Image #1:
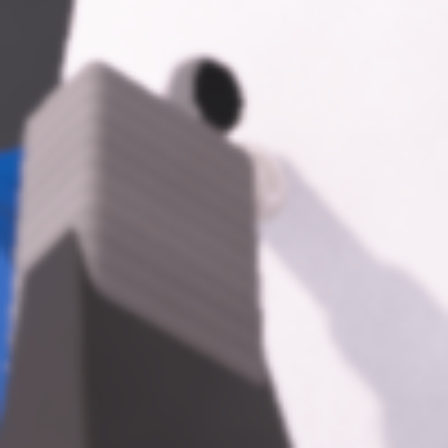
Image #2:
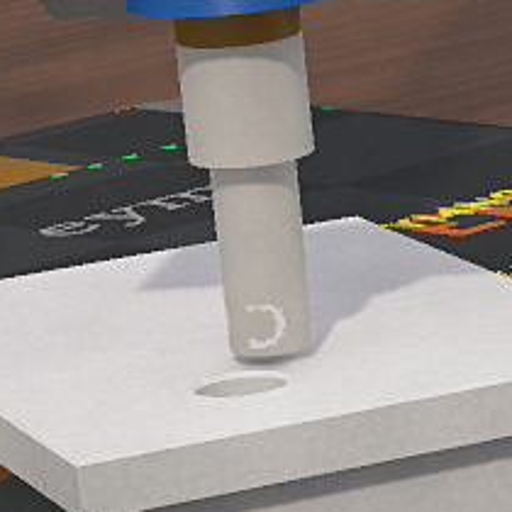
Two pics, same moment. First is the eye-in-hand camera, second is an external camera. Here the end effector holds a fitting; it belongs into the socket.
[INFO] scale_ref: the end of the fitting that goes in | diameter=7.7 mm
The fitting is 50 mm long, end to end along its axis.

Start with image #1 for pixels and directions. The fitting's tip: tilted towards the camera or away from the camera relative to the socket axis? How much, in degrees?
0°
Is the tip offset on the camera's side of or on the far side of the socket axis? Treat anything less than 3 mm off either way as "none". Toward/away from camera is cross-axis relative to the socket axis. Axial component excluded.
none
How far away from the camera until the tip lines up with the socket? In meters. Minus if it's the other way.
+0.0021
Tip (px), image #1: (251, 182)
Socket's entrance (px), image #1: (203, 100)
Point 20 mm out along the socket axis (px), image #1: (92, 139)
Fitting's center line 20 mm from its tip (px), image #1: (141, 229)
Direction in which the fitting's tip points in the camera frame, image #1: [0.52, -0.17, 0.83]
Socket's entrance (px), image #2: (241, 383)
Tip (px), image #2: (272, 346)
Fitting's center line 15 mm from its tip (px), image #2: (254, 182)
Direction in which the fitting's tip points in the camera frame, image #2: [0.09, 0.95, 0.29]
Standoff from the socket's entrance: 0.0010 m
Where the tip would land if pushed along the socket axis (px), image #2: (273, 357)
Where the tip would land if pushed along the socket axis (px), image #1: (256, 180)
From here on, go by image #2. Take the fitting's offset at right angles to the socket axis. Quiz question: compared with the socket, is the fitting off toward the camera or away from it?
Away from it
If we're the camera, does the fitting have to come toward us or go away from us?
toward us
